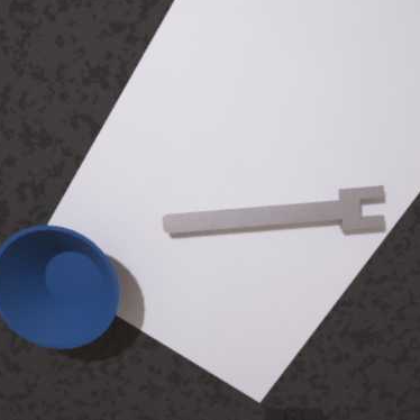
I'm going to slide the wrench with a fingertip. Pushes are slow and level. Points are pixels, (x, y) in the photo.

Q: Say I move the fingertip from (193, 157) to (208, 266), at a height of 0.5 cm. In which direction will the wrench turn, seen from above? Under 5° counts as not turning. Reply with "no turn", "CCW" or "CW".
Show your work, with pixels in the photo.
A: In the photo, it goes mostly down.
The center of mass is at (282, 214).
The push's line passes left of the center of mass.
Pushing down, left of the center of mass, turns it counterclockwise.
Answer: CCW
